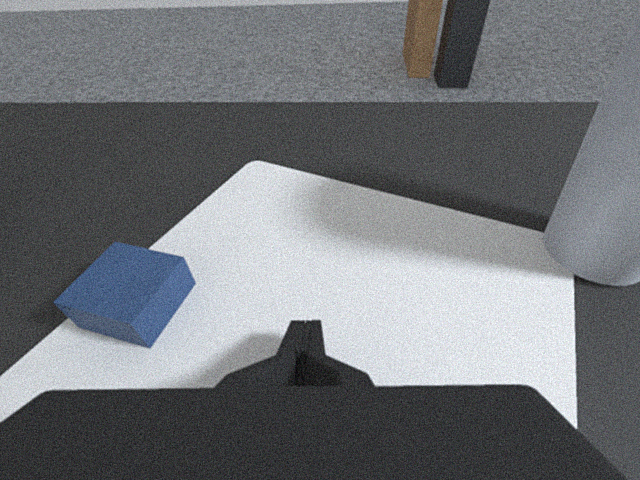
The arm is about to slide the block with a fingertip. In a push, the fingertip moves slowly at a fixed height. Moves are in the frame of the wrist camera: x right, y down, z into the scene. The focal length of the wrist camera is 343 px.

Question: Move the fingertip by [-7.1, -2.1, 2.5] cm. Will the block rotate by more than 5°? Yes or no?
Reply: Yes

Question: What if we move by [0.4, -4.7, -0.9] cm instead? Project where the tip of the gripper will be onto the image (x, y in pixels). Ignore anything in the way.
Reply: [317, 216]

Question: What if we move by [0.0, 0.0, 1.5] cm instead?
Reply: [307, 327]
